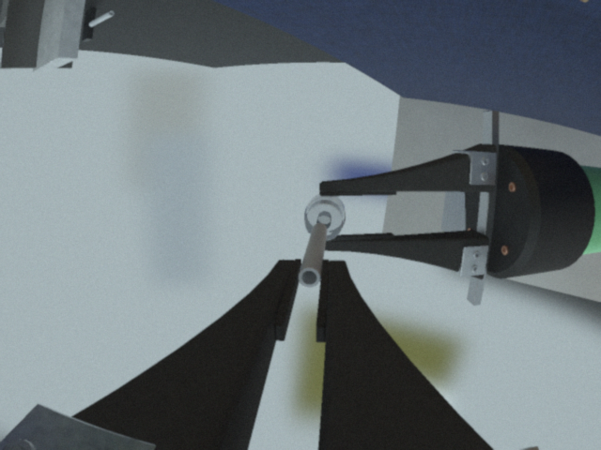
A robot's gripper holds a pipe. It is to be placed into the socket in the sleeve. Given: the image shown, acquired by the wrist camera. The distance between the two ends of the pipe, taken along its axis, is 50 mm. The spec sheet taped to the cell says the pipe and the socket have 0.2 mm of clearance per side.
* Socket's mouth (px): (323, 222)
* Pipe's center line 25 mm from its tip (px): (315, 248)
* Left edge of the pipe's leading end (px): (312, 229)
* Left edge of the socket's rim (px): (316, 222)
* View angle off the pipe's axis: 15°
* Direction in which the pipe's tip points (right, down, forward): [0.11, -0.24, 0.96]
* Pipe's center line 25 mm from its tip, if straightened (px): (315, 248)
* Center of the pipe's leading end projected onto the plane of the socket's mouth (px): (321, 223)

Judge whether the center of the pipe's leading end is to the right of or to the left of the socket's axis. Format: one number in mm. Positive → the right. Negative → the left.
-1.1
